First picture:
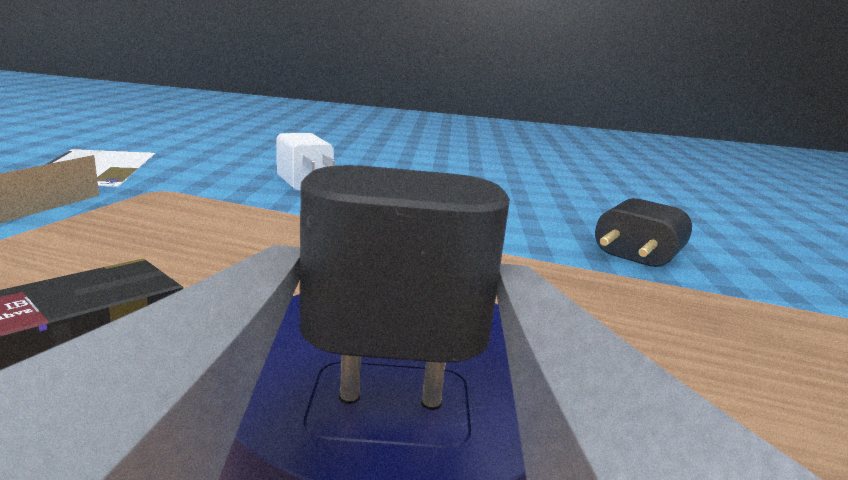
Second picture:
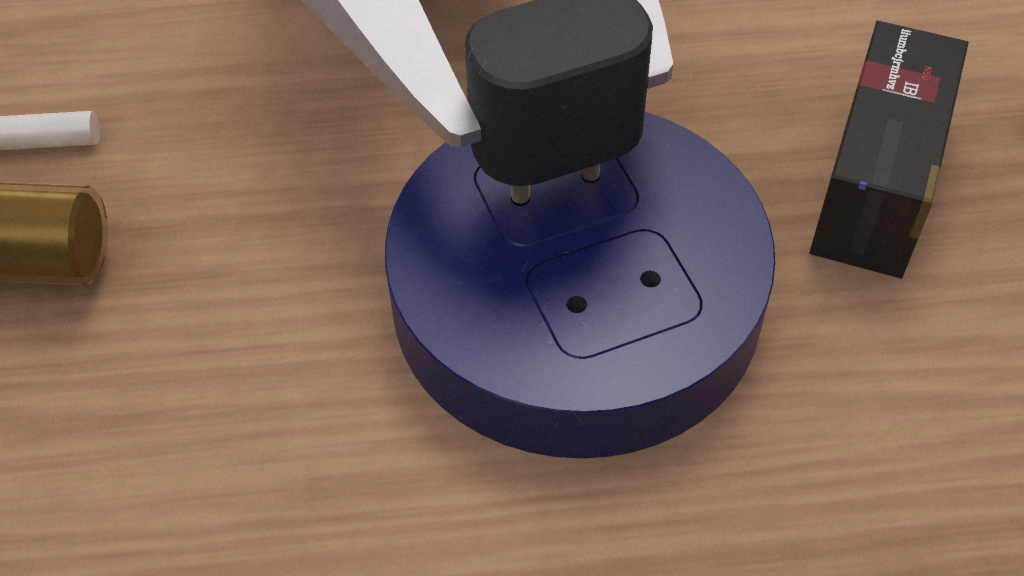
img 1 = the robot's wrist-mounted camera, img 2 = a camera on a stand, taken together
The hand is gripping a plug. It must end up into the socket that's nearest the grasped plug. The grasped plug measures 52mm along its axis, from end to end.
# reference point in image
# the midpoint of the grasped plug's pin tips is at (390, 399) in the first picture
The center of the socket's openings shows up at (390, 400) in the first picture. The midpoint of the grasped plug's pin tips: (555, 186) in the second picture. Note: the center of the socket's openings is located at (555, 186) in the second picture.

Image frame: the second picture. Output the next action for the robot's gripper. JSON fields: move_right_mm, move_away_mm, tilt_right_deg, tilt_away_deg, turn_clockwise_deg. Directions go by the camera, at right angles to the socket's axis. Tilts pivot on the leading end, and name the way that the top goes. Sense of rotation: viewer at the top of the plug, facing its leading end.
{"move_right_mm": 0.0, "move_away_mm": 0.0, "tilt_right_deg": 0, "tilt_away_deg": 0, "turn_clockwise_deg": 0}
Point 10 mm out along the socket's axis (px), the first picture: (393, 363)
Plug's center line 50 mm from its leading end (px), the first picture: (406, 191)
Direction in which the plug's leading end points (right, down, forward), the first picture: [-0.09, 0.93, 0.36]
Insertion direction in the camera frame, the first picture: [-0.09, 0.93, 0.36]
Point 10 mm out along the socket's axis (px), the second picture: (556, 160)
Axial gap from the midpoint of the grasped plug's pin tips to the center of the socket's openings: 0 mm
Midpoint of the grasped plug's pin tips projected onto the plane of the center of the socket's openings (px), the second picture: (555, 186)
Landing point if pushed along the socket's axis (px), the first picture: (390, 400)
